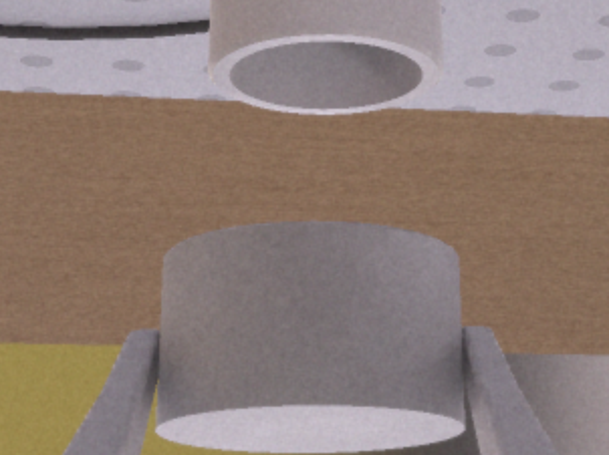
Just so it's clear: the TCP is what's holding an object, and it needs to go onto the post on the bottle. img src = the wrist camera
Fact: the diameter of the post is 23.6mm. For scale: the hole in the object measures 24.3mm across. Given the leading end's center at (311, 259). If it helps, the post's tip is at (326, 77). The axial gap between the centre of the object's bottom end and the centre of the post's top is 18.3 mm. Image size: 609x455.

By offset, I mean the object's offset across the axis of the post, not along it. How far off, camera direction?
0.9 mm too far from the camera.
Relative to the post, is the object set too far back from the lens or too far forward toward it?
Too far back from the lens, 0.9 mm.
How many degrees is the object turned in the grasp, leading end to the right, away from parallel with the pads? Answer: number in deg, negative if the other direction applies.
0
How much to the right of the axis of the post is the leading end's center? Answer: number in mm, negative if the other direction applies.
-1.4
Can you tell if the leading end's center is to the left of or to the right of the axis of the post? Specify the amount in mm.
Left, 1.4 mm
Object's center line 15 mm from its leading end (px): (310, 421)
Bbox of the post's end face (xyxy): [212, 34, 438, 114]
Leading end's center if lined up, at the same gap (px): (326, 257)
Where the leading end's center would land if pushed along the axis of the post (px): (312, 80)
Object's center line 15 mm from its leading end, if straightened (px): (310, 421)
